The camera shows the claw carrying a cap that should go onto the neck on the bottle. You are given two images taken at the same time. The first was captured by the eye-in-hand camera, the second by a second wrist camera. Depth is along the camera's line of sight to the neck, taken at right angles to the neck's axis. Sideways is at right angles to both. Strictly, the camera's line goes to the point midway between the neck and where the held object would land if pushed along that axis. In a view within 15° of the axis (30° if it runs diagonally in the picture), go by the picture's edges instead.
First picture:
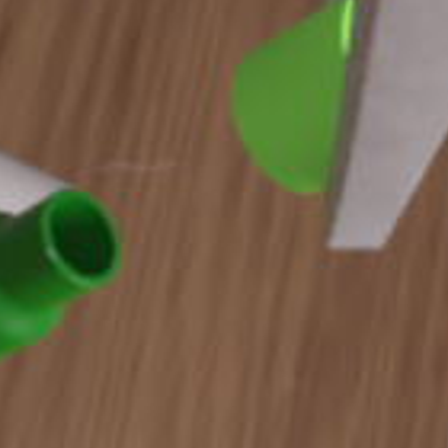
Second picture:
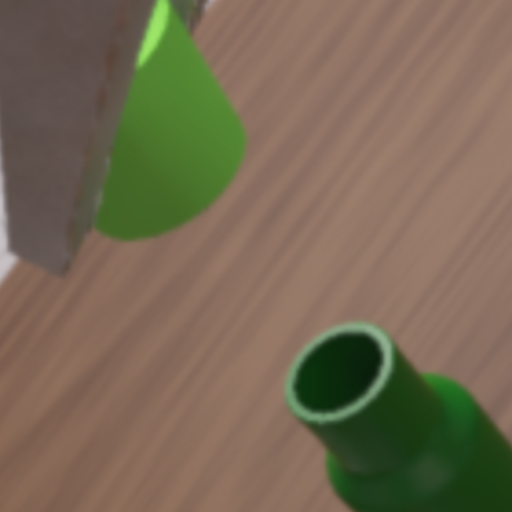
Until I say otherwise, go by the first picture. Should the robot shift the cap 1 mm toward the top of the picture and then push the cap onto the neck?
Not yet. That move goes the wrong way. Tilt the cap's back end 6 degrees away from the viewer, pivoting on its leading end. Move the cap 1 mm toward the bottom of the picture. Then slide it straight on.
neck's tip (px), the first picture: (82, 236)
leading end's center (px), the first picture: (286, 120)
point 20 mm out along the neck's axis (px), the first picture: (203, 171)
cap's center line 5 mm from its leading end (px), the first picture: (323, 101)
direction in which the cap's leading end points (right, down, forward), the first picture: [-0.64, 0.17, 0.75]
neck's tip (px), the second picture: (337, 371)
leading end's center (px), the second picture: (165, 174)
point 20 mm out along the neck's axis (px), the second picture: (234, 255)
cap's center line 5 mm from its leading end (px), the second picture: (139, 134)
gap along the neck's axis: 32 mm
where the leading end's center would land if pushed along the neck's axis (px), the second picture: (342, 373)
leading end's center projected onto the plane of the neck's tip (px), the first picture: (78, 233)
